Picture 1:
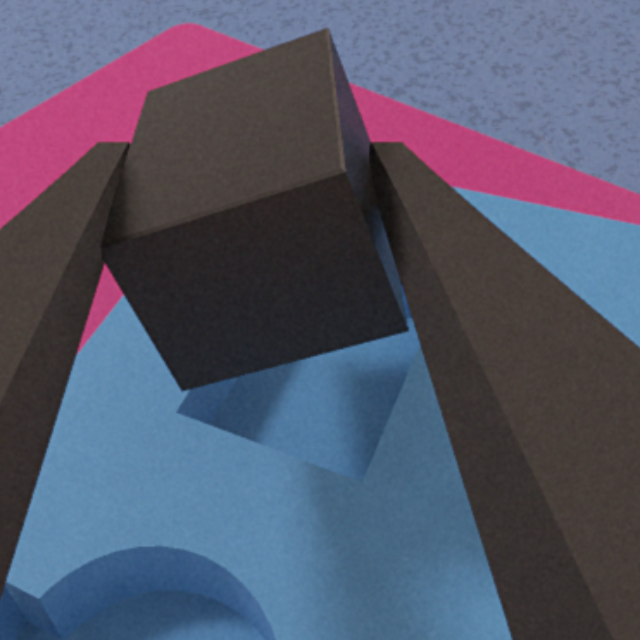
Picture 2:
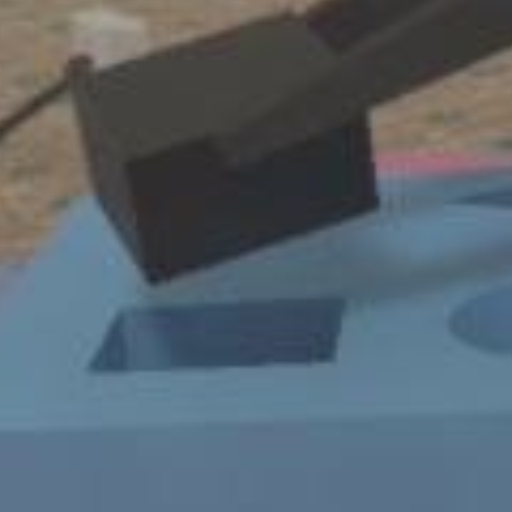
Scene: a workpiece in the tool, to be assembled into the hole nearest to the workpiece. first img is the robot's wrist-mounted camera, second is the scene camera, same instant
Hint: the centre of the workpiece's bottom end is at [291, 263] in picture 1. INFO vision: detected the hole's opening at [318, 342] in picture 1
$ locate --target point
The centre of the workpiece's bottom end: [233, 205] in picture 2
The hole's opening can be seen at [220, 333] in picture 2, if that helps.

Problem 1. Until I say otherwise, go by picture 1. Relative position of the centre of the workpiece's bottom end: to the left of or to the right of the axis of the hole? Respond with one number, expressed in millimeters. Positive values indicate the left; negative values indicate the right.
3.0

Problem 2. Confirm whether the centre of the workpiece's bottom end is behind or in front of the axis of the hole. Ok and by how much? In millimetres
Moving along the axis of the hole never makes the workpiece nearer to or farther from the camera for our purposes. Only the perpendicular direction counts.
In front, 4.8 mm

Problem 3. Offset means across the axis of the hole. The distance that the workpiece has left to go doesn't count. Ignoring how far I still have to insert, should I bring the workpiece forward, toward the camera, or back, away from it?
I should bring it back.

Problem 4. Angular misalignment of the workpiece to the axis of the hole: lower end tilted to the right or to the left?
Right

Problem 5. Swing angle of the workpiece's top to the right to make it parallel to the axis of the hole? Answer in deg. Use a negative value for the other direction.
14

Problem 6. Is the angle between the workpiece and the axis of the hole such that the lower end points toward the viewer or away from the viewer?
Toward

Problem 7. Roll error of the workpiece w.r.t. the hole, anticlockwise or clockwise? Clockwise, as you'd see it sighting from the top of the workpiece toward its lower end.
Anticlockwise

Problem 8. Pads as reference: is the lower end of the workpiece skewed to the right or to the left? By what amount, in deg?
Right, 22 deg
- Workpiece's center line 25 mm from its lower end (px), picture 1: [235, 141]
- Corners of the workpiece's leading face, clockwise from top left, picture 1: [209, 214], [375, 162], [406, 332], [185, 390]
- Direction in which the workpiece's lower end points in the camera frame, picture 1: [0.37, 0.81, 0.46]
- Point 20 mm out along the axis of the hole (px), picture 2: [209, 238]
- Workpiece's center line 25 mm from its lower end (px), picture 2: [214, 95]
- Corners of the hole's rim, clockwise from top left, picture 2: [120, 308], [347, 295], [332, 362], [84, 374]
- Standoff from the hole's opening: 26.5 mm
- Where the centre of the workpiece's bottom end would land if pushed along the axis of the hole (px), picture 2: [248, 333]
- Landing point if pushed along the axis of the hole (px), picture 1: [305, 364]

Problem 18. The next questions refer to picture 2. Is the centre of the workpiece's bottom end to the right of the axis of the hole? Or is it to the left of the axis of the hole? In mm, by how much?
Right, 5.5 mm

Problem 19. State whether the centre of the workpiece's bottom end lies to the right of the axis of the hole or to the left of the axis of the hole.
Right
